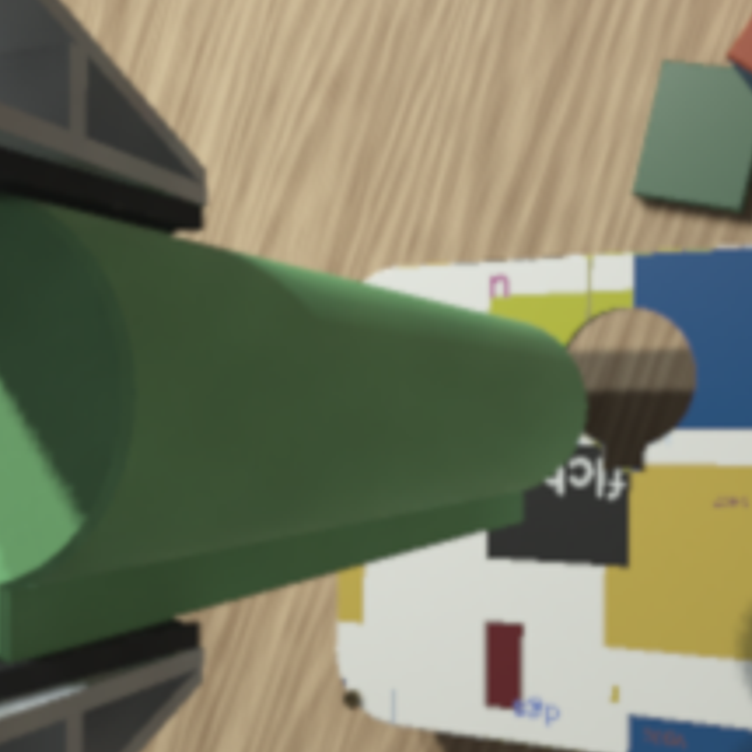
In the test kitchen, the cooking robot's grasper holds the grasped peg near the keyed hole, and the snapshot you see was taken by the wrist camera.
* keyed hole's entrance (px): (624, 378)
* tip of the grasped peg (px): (503, 406)
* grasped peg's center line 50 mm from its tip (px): (387, 403)
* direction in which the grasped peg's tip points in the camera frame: [0.39, -0.02, 0.92]
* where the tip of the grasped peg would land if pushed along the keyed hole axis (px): (624, 413)
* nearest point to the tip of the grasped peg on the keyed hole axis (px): (502, 360)
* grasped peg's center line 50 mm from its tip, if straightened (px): (362, 398)

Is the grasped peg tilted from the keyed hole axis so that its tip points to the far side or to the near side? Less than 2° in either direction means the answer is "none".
far side

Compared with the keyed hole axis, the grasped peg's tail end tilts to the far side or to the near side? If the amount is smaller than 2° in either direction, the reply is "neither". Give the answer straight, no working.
near side

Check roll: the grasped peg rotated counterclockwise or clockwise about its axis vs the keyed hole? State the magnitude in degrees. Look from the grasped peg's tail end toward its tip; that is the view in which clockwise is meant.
0.0°

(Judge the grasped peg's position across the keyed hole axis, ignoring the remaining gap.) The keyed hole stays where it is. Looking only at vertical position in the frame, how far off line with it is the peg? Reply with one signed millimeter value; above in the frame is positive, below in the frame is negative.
-8 mm

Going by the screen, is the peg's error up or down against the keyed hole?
The error is down on the screen.

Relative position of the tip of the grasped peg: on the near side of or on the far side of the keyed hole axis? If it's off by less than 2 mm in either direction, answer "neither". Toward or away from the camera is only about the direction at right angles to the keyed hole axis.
neither

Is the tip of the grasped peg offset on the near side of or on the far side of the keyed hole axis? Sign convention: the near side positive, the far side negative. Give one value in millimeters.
+1
